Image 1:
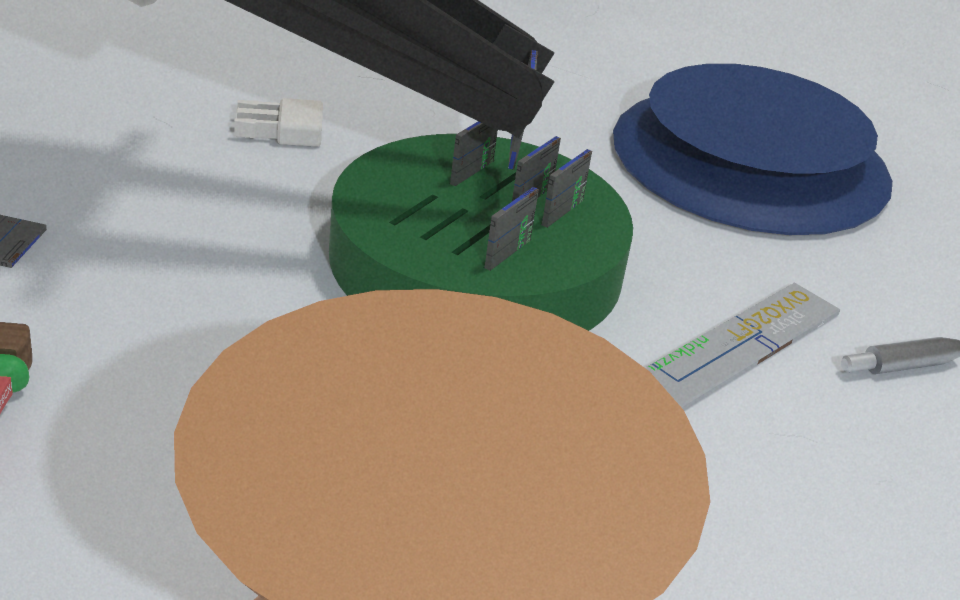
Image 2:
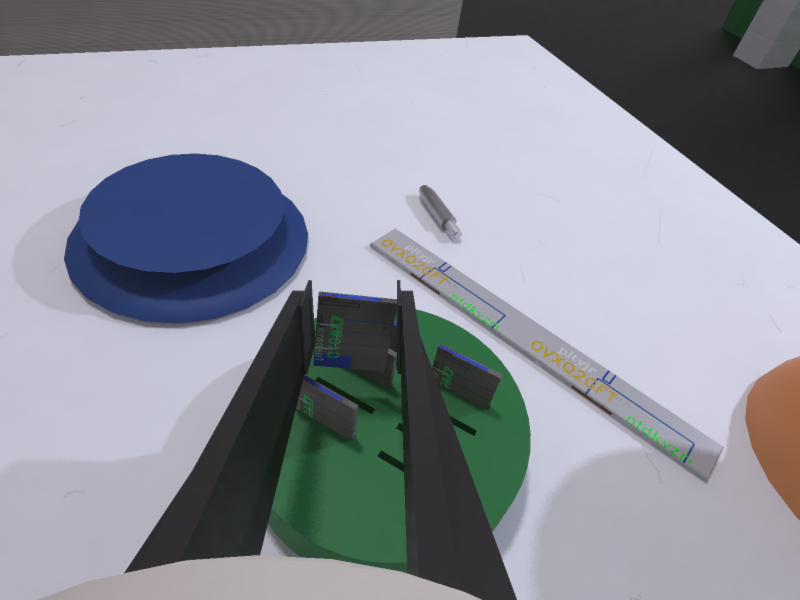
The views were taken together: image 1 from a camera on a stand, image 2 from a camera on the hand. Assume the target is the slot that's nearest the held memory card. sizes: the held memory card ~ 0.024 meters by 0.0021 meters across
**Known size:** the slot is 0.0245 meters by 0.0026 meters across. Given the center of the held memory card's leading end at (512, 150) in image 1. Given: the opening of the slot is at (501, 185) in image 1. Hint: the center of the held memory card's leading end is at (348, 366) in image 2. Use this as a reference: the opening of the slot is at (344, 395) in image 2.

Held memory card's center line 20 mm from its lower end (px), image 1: (525, 99)
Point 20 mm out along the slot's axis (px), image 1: (509, 133)
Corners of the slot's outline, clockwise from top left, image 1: (478, 197), (517, 170), (523, 173), (485, 199)
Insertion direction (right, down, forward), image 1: [-0.11, 0.81, 0.58]
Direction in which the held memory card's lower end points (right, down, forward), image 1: [-0.19, 0.77, 0.61]
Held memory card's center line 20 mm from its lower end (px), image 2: (354, 325)
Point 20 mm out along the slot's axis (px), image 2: (346, 361)
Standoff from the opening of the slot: 14.4 mm
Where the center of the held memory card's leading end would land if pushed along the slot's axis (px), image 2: (347, 390)
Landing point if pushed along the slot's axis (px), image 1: (507, 187)
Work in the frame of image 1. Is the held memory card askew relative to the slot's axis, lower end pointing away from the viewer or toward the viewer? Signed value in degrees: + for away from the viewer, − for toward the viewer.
2.4
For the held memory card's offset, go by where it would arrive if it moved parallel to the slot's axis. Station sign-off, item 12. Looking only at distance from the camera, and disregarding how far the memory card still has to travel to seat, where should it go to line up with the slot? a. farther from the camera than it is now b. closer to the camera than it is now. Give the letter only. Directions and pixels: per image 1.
a
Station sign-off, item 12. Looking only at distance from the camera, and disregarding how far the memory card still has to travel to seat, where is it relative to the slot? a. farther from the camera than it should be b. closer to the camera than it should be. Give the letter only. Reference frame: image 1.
b
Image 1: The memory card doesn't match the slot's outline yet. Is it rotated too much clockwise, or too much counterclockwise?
It's rotated too much counterclockwise.
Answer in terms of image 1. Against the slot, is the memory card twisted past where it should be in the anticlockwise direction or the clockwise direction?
anticlockwise
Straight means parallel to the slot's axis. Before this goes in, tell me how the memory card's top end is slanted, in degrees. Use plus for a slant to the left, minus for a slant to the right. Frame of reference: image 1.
-4.7°
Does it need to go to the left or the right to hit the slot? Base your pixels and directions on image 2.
left
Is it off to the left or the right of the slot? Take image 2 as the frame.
right
